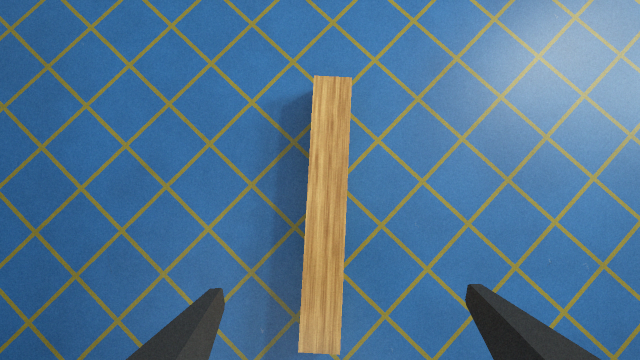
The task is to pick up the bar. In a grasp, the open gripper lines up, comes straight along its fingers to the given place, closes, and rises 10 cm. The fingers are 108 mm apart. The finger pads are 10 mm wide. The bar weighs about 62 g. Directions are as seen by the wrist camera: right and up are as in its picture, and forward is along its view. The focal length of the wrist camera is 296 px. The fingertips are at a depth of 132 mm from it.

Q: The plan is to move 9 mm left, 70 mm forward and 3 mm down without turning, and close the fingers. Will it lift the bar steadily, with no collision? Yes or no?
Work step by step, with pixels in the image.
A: Open fingertips: (244, 259) and (403, 257)
Their height above the table: 8 mm
Way in: clear.
The fingers overlap it by 18 mm from their tips.
Width at the pads: 26 mm
Once gripped, the pads press on it head-on.
Weight: about 62 g
Center of mass: (326, 208)
The pads can hold that.
Answer: Yes

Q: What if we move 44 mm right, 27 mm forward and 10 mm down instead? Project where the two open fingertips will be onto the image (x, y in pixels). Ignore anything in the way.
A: (322, 295) and (523, 292)

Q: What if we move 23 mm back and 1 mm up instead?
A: (204, 317) and (498, 313)
